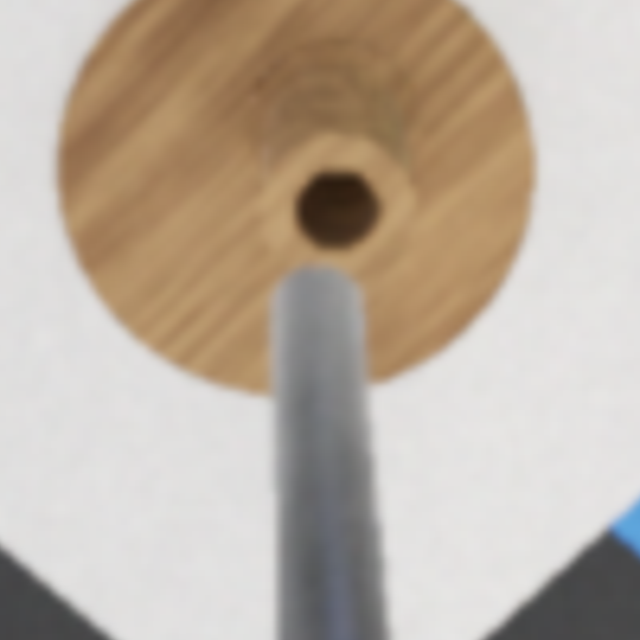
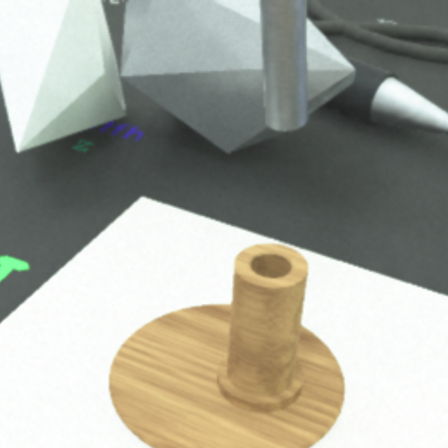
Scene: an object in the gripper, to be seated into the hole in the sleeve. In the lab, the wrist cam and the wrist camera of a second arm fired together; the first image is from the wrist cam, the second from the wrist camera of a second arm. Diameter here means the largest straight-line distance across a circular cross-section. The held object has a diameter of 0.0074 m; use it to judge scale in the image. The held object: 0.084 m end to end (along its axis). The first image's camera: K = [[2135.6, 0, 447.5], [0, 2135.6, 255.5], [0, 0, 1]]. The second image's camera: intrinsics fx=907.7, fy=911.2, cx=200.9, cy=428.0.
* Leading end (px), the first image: [316, 305]
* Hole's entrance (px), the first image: [337, 210]
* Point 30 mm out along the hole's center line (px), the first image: [341, 320]
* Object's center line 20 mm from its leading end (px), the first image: [323, 432]
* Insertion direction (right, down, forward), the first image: [-0.06, -0.32, 0.95]
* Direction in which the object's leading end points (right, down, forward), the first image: [-0.08, -0.45, 0.89]
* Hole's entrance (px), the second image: [271, 264]
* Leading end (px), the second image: [286, 119]
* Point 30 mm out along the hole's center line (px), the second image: [285, 120]
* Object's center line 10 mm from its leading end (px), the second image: [284, 64]
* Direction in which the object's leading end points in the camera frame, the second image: [0.10, 0.65, 0.75]
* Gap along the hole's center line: 29.1 mm
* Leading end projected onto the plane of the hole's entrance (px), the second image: [272, 258]
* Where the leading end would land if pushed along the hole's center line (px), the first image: [316, 199]
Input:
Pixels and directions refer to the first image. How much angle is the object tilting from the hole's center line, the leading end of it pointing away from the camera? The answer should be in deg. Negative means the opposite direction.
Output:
-8
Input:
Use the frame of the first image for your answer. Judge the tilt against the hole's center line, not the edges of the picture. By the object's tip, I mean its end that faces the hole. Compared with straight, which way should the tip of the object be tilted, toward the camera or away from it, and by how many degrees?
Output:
Away from the camera, 8°
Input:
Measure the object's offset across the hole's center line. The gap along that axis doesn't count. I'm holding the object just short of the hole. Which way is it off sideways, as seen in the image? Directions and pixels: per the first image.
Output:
Left.
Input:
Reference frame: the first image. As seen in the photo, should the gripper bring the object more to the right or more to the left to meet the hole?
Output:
It should bring it more to the right.
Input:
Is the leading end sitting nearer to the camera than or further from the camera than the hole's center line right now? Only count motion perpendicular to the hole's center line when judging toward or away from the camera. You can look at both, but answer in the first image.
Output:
Nearer
